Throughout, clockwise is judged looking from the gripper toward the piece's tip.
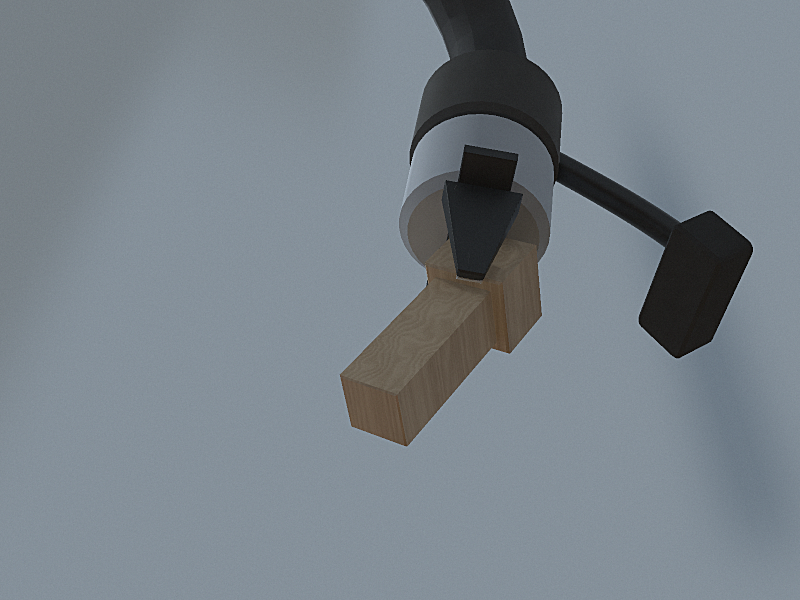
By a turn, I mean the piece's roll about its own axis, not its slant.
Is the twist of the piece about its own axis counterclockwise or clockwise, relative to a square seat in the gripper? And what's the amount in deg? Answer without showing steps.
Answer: Clockwise, 17 degrees

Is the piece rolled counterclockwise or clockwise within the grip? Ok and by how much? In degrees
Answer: Clockwise, 17 degrees
